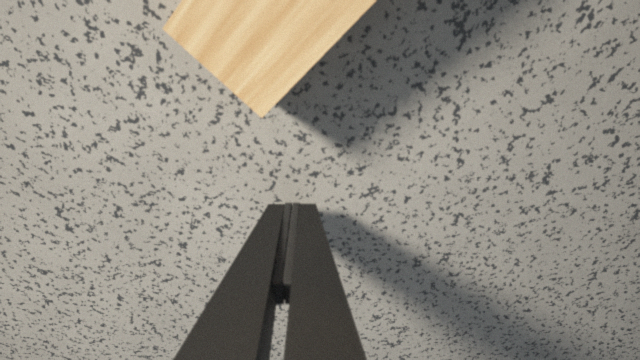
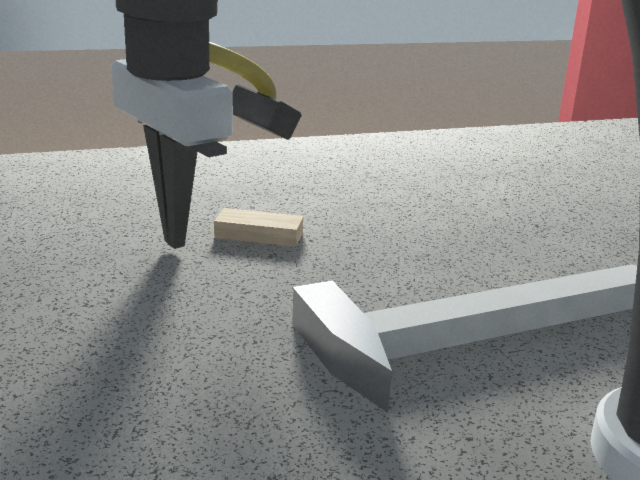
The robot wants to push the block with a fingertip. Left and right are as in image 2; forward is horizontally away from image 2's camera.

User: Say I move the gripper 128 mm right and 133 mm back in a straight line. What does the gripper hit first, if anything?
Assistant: The hammer
